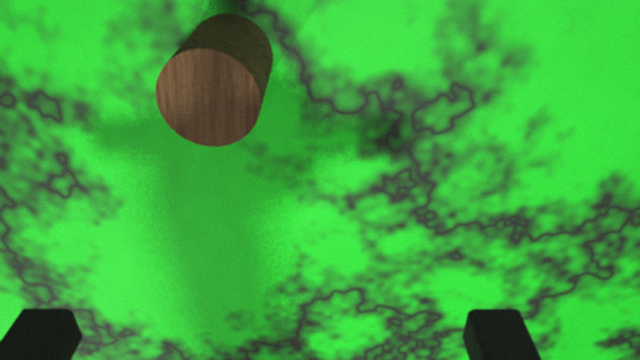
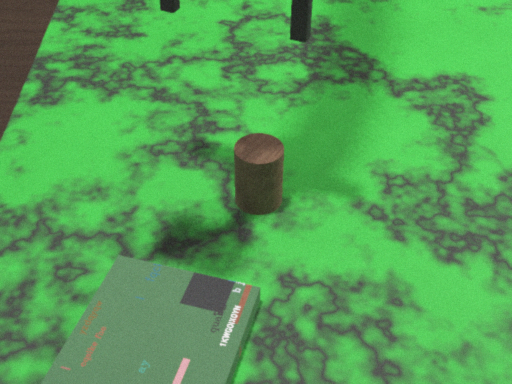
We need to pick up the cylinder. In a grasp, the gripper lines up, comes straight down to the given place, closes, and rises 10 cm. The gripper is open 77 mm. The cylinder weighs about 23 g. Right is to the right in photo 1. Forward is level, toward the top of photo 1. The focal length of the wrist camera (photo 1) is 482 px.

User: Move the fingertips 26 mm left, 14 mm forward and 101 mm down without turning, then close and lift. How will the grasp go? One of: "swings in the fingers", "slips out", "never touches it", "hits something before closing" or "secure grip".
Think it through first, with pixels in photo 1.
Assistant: Open fingertips: (115, 81) and (328, 81)
Their height above the table: 20 mm
Way in: clear.
The fingers overlap it by 25 mm from their tips.
Width at the pads: 32 mm
Once gripped, the pads press on it head-on.
Weight: about 23 g
Center of mass: (221, 75), 3 mm horizontally from the middle of where it's gripped
The pads can hold that.
Answer: secure grip
